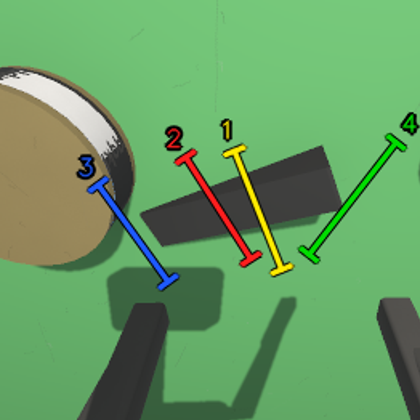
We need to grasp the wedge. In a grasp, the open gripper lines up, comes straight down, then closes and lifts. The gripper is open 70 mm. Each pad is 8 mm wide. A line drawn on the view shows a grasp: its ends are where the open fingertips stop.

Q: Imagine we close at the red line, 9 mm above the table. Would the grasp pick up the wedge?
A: Yes
